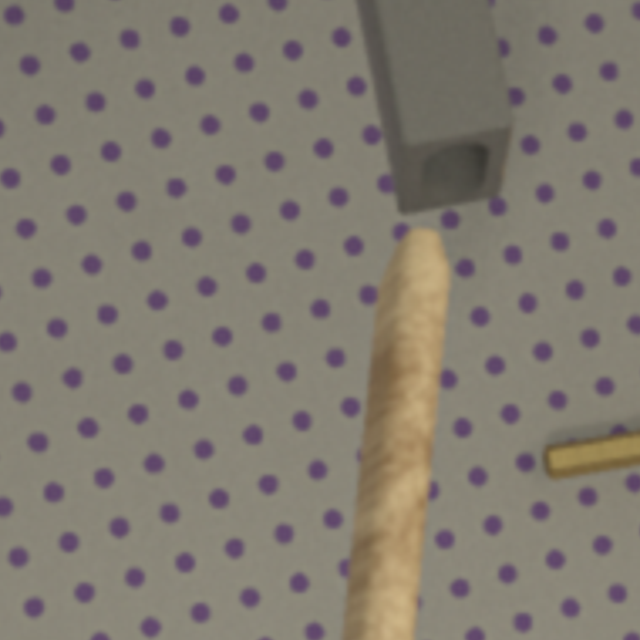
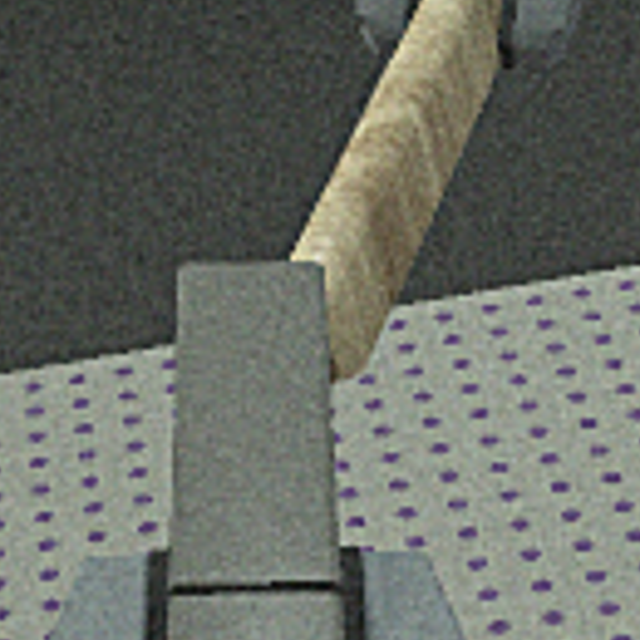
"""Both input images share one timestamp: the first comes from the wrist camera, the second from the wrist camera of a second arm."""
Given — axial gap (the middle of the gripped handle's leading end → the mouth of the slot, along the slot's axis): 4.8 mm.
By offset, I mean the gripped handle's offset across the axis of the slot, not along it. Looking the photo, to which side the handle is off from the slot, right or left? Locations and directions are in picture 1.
Left
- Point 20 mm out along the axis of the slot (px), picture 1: [495, 371]

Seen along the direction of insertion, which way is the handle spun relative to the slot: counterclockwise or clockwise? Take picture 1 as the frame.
It's spun clockwise.

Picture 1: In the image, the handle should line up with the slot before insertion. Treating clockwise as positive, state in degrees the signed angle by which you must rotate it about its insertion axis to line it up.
-17°
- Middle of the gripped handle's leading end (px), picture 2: [311, 349]
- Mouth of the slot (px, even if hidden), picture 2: [252, 355]
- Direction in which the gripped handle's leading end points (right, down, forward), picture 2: [-0.29, 0.63, -0.72]
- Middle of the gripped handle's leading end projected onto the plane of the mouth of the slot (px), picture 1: [407, 194]
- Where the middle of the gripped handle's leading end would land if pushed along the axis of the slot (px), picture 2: [312, 386]
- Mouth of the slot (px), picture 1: [454, 172]

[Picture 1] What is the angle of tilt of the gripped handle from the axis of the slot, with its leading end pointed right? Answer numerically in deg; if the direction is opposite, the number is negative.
+17

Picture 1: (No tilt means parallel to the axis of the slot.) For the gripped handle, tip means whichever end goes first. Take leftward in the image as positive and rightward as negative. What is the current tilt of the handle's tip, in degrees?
-17°
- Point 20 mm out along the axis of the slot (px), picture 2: [250, 211]
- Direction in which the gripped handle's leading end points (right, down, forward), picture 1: [0.10, -0.99, 0.07]

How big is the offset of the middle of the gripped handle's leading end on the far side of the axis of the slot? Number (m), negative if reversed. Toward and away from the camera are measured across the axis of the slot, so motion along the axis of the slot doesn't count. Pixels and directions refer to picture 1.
+0.002

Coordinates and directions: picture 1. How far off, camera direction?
2 mm too far from the camera.
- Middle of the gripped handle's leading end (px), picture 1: [417, 241]

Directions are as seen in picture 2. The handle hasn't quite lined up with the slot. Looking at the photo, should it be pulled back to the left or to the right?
It should be pulled back to the left.

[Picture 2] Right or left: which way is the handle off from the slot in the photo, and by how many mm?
Right, 4 mm
